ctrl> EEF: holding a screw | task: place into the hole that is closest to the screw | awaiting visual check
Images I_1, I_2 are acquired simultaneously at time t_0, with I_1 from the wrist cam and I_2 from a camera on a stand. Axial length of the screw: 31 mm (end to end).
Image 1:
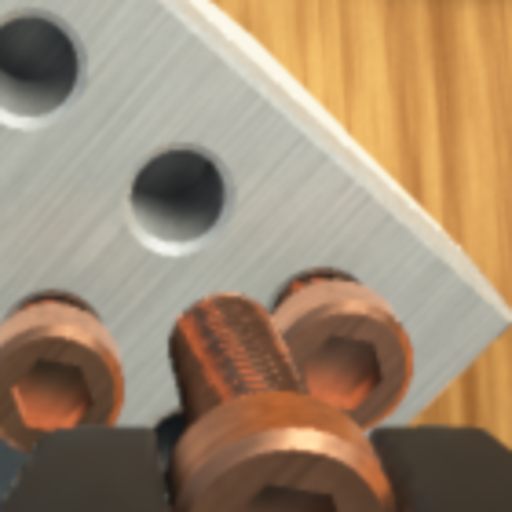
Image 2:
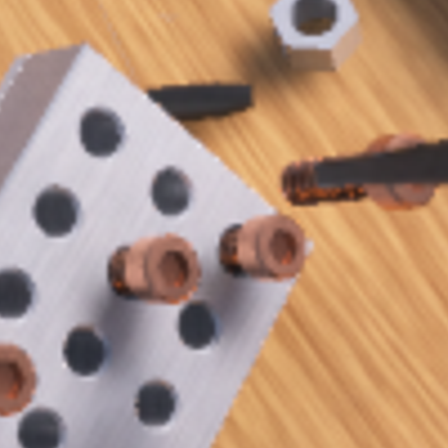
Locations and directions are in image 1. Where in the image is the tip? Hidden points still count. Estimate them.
(223, 344)
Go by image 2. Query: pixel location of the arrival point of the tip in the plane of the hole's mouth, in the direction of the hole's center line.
(174, 198)
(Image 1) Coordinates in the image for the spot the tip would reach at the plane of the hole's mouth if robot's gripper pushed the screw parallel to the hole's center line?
(181, 207)
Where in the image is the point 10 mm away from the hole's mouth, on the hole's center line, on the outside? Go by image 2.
(204, 190)
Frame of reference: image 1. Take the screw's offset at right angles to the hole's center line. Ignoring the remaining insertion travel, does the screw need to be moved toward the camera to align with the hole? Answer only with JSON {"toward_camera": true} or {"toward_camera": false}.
{"toward_camera": true}
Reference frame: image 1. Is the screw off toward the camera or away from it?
away
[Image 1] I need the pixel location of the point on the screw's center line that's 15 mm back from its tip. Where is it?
(248, 425)
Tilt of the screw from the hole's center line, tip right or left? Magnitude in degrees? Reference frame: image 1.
0°
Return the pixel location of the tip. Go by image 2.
(296, 184)
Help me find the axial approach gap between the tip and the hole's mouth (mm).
36.4
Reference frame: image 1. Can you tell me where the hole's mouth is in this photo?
(178, 199)
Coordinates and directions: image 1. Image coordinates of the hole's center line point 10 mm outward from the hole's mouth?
(188, 230)
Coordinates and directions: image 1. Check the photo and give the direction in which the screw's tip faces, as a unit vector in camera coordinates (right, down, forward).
[0.01, -0.47, 0.88]
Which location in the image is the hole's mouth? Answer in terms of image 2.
(172, 194)
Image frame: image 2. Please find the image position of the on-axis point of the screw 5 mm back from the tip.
(314, 182)
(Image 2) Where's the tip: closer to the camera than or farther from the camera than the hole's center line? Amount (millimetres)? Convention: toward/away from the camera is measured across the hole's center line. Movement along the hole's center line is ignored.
0.2 mm farther
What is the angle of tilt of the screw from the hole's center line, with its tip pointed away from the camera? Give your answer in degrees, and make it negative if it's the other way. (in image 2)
0
